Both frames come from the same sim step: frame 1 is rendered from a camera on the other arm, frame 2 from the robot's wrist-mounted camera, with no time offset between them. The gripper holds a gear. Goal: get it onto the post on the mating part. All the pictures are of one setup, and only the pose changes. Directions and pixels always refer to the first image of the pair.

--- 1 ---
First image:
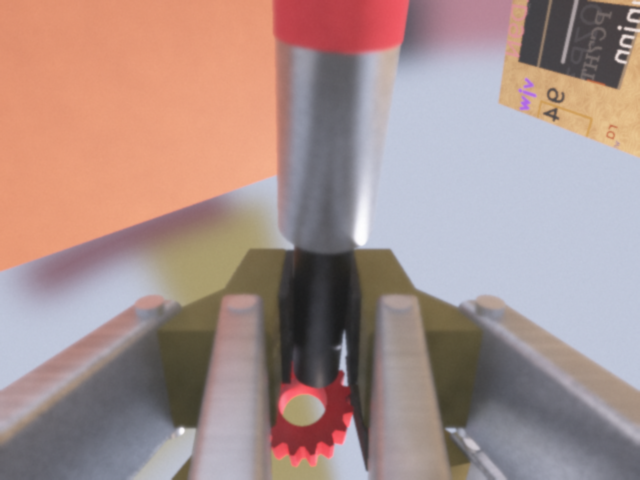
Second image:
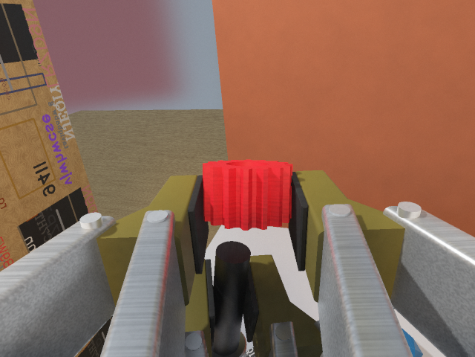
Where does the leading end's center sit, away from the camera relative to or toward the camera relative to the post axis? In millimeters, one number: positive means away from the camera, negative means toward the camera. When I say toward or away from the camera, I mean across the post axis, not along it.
-0.4
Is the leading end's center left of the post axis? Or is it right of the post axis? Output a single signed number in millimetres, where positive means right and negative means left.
-3.0
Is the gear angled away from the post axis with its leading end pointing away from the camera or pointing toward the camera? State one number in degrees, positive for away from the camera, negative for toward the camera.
-17.0
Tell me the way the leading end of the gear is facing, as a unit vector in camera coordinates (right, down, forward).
[0.01, -0.58, -0.81]

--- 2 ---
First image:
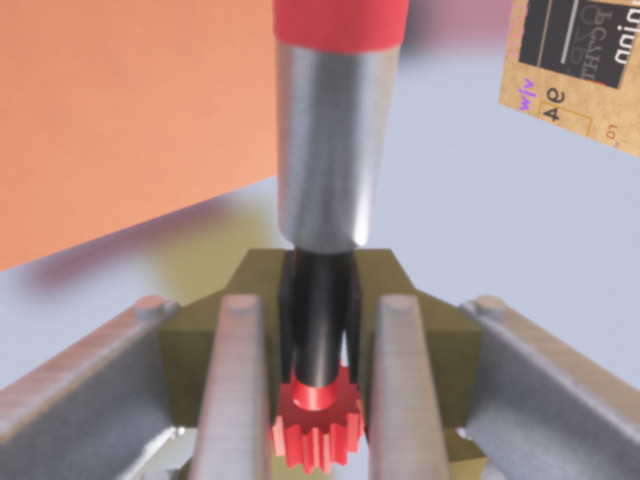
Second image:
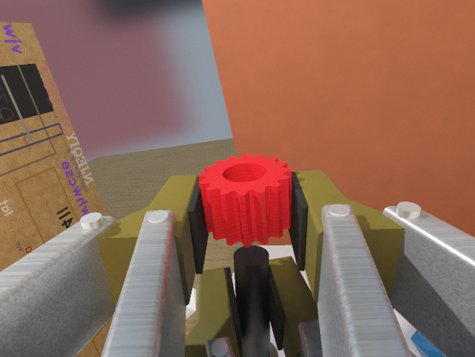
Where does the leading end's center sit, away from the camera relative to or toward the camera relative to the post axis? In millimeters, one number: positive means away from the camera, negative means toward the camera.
1.7
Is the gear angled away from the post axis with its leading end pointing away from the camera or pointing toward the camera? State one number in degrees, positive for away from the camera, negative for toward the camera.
5.5
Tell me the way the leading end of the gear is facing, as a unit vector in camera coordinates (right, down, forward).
[-0.02, -0.85, -0.52]

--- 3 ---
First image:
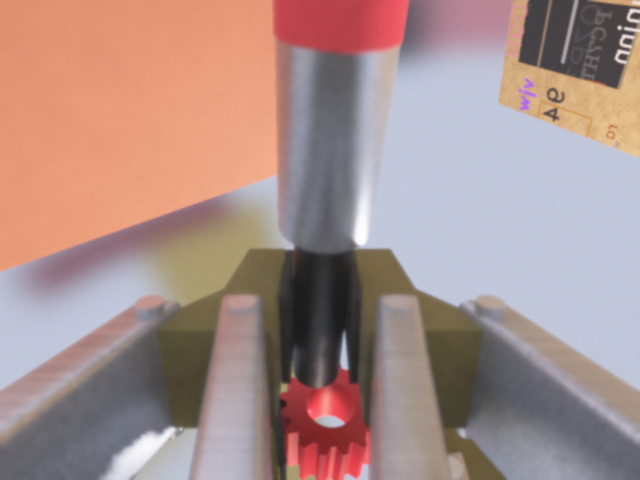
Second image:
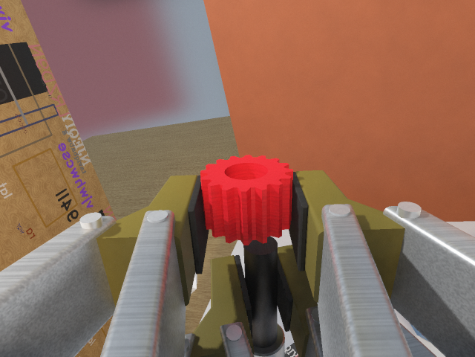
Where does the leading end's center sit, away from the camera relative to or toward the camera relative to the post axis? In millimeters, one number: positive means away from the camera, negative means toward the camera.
-1.9
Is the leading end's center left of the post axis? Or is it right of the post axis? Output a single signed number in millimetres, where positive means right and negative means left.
4.5
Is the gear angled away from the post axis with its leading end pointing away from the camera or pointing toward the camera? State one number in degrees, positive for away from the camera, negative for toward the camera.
0.0
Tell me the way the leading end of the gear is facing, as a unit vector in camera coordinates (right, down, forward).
[0.05, -0.79, -0.61]
